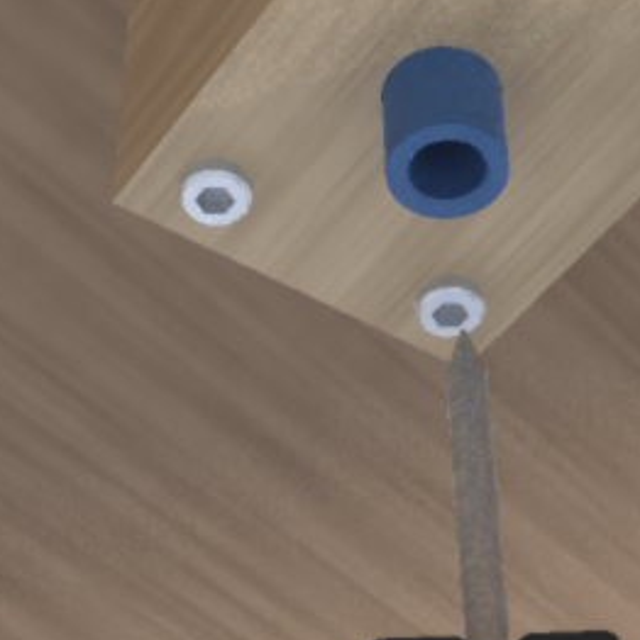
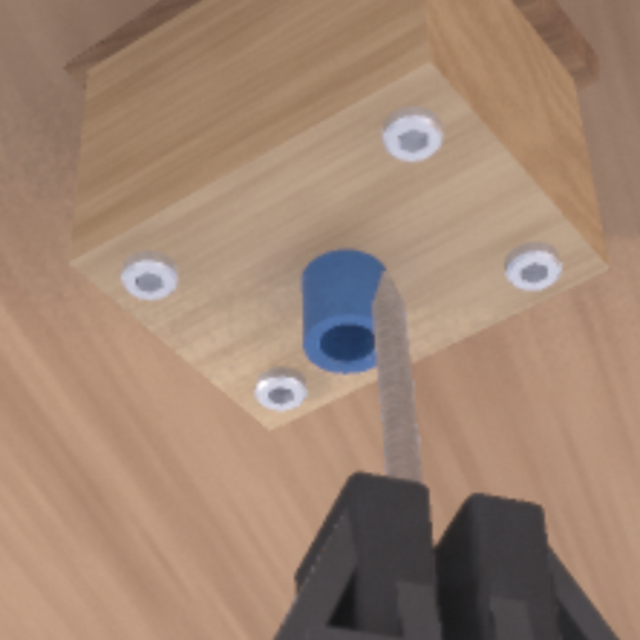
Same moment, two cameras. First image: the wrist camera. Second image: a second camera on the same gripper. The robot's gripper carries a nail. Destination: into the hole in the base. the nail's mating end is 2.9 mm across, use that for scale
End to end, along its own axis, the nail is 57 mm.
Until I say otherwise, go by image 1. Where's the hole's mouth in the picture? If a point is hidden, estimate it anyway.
(447, 172)
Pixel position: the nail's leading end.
(462, 330)
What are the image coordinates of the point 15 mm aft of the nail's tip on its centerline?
(475, 495)
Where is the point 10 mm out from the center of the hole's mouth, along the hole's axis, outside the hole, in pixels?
(455, 274)
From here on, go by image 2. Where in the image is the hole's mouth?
(348, 344)
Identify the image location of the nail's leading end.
(385, 272)
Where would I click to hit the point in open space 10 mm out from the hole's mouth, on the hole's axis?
(352, 428)
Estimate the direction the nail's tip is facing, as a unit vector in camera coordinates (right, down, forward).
[-0.04, -0.70, 0.72]
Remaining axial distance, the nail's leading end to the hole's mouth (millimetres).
2.5 mm
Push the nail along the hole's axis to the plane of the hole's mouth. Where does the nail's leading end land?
(383, 252)
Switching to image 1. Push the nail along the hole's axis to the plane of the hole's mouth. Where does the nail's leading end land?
(461, 305)
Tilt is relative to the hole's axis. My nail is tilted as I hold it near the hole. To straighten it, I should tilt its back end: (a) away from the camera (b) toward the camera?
b
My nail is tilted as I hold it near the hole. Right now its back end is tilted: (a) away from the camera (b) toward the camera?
a
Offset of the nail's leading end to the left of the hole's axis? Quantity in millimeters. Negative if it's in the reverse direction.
-0.2
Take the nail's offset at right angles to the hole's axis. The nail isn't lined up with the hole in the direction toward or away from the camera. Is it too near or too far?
Too far
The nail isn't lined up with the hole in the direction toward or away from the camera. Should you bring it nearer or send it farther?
Nearer
